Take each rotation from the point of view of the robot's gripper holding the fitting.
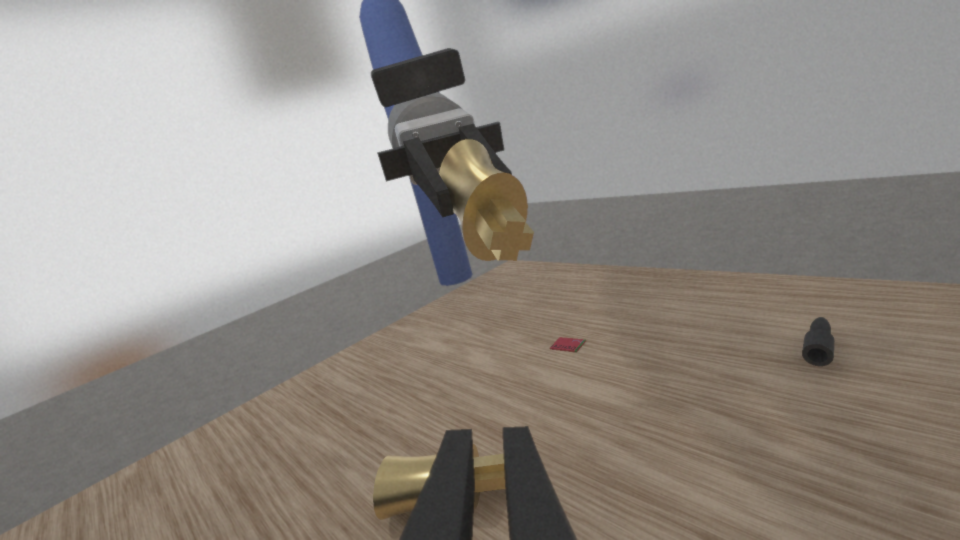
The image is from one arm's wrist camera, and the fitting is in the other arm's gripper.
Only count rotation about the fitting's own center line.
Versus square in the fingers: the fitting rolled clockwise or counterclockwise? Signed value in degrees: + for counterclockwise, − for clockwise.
20
